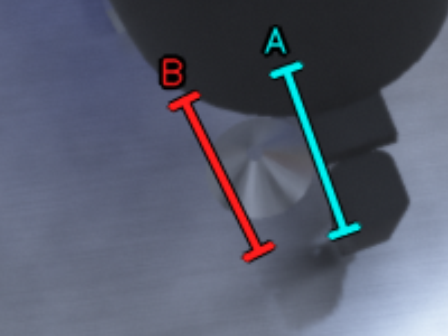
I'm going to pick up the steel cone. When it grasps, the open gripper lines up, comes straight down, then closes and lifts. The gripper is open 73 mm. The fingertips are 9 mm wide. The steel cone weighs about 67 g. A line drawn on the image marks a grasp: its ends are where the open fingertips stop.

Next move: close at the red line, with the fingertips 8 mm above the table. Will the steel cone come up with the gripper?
No.
